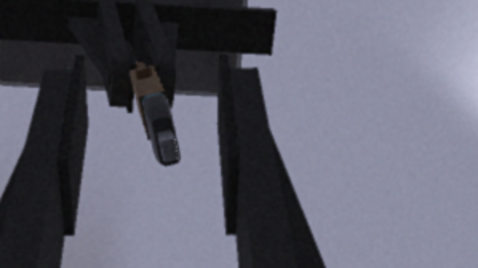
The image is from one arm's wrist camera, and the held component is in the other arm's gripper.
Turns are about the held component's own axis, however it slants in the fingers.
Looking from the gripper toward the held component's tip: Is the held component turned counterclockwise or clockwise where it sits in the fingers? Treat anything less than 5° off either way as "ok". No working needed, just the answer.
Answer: Clockwise
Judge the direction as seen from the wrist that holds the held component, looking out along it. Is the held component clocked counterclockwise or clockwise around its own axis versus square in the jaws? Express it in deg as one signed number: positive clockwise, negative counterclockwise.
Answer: 16
